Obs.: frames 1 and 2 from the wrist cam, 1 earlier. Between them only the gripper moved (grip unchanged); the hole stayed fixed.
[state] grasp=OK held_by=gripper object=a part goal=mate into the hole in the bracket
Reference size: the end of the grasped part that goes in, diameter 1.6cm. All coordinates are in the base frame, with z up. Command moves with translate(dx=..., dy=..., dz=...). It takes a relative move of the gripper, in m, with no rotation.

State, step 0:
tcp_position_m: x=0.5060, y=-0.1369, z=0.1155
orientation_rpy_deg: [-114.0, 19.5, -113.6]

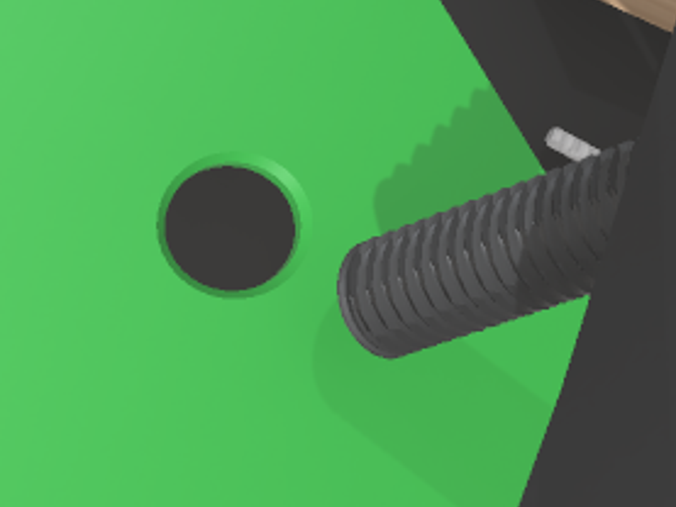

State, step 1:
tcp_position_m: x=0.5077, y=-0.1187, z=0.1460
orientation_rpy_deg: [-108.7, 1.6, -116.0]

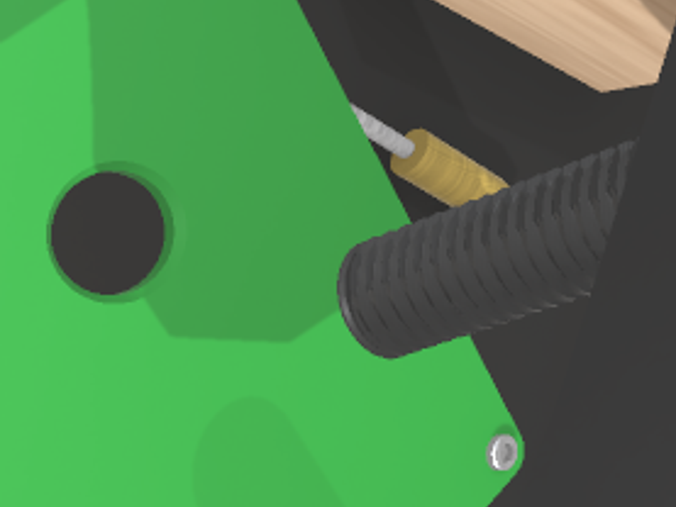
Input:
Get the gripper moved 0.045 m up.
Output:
translate(dx=0.0000, dy=0.0000, dz=0.0450)

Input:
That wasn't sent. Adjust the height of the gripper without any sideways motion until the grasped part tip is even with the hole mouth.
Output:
translate(dx=0.0000, dy=0.0000, dz=-0.0336)

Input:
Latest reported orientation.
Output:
[-108.7, 1.6, -116.0]
